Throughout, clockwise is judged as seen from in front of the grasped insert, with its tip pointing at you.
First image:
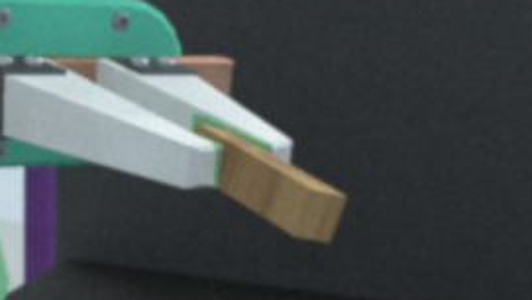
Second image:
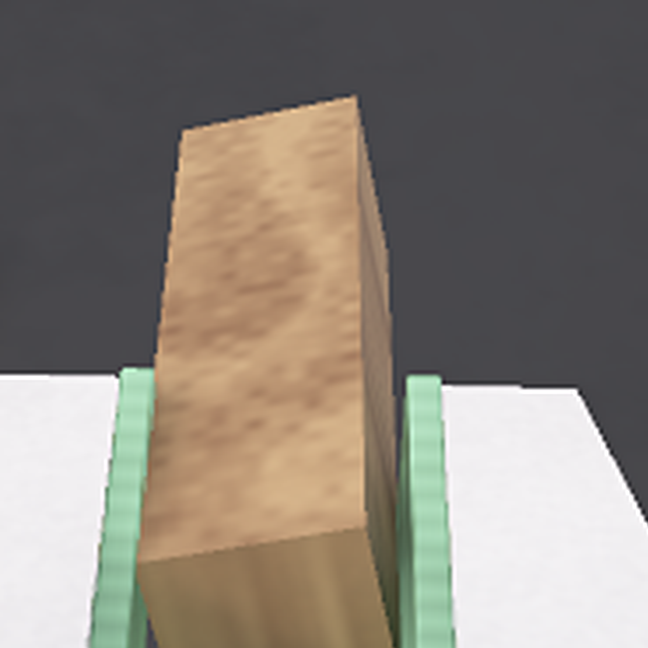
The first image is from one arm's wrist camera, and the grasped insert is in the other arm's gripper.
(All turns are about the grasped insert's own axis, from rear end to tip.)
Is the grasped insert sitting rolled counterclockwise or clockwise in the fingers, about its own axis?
Clockwise

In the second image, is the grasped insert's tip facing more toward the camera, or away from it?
Away
